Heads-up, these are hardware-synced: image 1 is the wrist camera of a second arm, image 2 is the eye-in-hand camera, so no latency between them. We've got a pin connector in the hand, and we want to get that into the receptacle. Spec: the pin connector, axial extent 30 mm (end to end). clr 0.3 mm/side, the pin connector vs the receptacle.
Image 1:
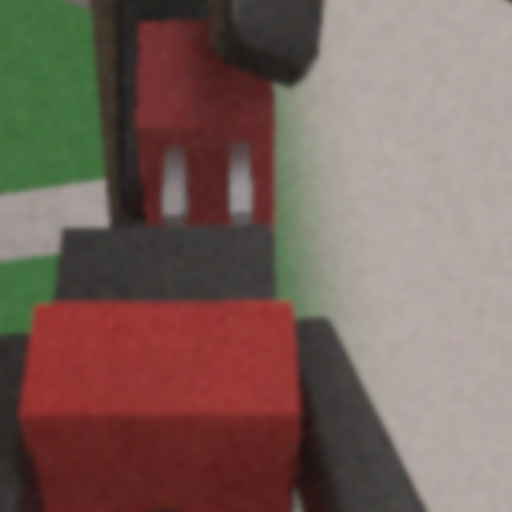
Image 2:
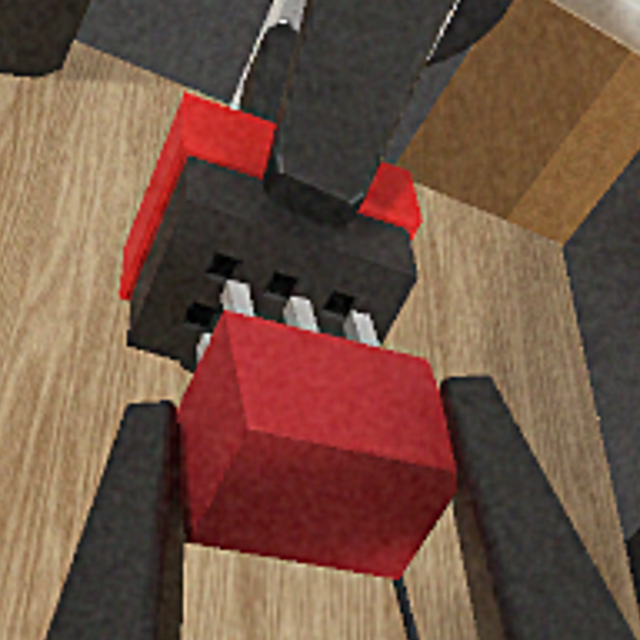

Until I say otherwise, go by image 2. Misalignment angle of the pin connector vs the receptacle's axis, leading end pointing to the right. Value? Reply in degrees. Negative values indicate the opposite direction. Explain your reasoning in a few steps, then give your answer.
Leading end at (283, 331)
20 mm back along its center line: (311, 444)
If it were straight, that would be at (289, 437)
The difference has a component of 21.8 px to the right
At about 9.25 px/mm, that's 21.8 / 9.25 = 2.4 mm
Its back end leans asin(2.4 / 20) = 7° that way, so its leading end points to the left
Answer: -7

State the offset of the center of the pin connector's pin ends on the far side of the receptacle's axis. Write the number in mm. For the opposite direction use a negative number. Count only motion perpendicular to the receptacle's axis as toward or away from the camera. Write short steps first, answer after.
Image 2: leading end at (283, 331), receptacle at (270, 311)
Image 1: leading end at (209, 258), receptacle at (173, 319)
Let g be the gap along the axis, d the offset away from image 2's camera, and s the offset to the right in image 2
s ≈ 1.5 mm
In image 2 it looks 2.4 mm out along the axis: 0.56 g + 0.83 d - 0.01 s = 2.4
In image 1 it looks 4.3 mm across the axis (right is positive): -0.93 d + 0.36 s = 4.3
Solving: g = 10.3 mm, d = -4.0 mm
Answer: -4.0

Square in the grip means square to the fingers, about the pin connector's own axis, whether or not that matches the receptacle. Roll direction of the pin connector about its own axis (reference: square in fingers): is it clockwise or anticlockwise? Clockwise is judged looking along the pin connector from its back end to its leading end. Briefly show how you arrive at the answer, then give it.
Across its leading end, its midline runs from (212, 314) to (351, 347)
Square in the fingers, that would run from (207, 343) to (358, 319)
So it's rolled about 27° clockwise
Answer: clockwise

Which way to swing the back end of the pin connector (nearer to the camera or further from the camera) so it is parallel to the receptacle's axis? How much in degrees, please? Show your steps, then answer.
If it were straight, the pin connector would be seen about 35° from end-on
It's seen about 39° from end-on
Its back end leans 39 - 35 = 4° further from the camera, so its leading end points nearer to the camera
Answer: 4° nearer

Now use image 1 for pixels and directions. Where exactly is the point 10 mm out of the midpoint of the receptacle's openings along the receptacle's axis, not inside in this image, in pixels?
(175, 259)

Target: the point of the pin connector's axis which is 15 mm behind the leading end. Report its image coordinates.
(209, 166)

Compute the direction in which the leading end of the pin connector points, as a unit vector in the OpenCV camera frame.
[-0.03, 0.80, -0.61]

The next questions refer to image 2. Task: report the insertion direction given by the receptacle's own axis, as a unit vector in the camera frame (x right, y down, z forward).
[-0.02, -0.57, 0.82]

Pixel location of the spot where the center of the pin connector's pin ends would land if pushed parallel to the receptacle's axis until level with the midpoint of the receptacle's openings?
(280, 285)

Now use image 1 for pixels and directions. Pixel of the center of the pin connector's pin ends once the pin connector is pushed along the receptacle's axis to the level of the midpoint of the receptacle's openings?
(209, 321)
